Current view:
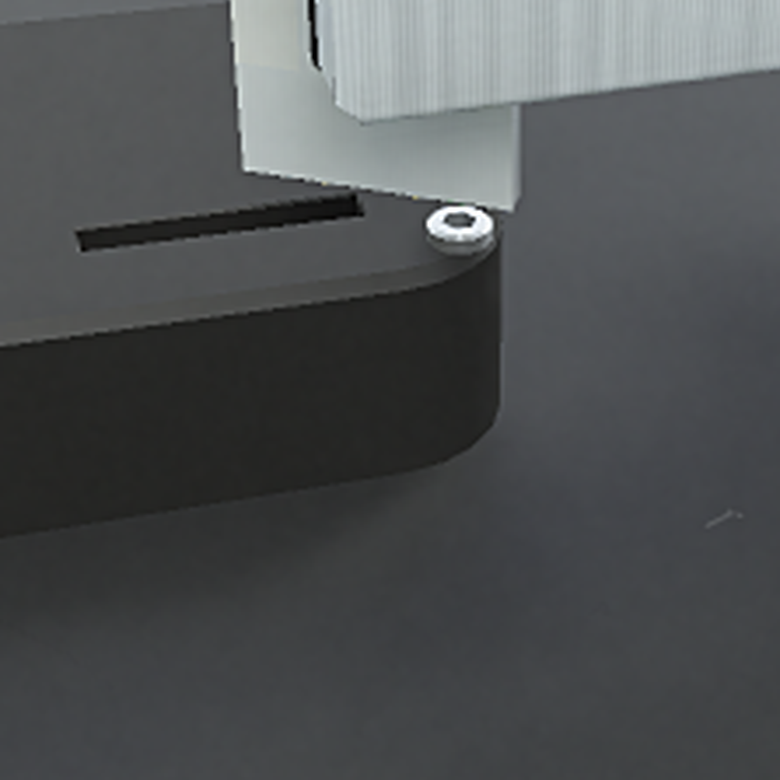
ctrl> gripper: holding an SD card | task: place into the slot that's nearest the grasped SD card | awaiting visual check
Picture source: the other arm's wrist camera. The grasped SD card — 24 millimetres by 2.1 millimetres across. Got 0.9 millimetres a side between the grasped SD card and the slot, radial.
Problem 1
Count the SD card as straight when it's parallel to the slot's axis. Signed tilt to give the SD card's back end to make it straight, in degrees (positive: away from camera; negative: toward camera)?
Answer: +2°
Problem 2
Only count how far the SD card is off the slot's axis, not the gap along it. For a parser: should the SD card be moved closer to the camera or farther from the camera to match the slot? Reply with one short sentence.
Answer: It should be moved farther from the camera.
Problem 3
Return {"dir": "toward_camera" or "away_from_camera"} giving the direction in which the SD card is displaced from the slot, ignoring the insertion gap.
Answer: {"dir": "toward_camera"}
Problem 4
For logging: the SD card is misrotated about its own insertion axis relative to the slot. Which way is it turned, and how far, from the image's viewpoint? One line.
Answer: clockwise 31 degrees
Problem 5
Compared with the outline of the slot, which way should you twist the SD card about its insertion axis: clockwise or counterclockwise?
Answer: Twist it counterclockwise.
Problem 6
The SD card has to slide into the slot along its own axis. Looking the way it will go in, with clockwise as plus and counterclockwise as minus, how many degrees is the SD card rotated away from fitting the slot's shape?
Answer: +31°
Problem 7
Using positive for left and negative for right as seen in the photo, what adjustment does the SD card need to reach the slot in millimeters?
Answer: +14 mm
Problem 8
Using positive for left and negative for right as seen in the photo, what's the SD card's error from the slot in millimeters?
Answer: -14 mm
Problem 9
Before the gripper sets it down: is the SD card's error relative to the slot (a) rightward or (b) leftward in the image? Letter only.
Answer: a
